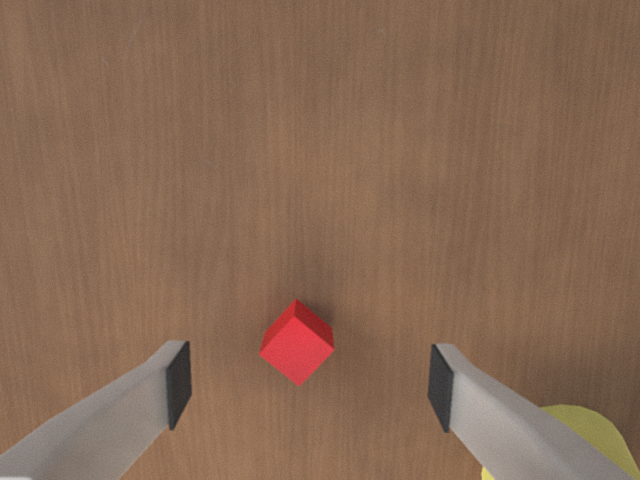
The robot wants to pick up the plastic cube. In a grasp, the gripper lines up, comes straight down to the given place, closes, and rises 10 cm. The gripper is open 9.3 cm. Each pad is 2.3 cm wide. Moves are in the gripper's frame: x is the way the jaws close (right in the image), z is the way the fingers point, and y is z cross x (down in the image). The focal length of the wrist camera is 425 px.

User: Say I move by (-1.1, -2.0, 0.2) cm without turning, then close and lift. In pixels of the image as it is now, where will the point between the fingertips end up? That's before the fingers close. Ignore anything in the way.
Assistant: (282, 319)

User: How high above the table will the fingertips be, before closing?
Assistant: 2.8 cm

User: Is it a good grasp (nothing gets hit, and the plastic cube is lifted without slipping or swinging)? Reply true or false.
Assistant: false
